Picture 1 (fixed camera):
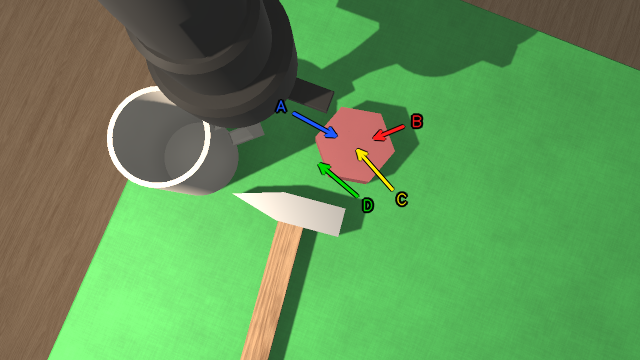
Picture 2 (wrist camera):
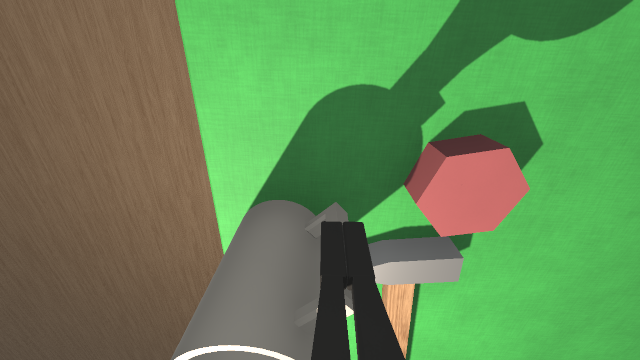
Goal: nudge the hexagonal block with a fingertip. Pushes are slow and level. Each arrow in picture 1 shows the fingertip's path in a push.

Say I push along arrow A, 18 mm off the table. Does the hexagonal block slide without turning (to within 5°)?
Yes.

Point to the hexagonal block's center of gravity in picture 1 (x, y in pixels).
(353, 146)
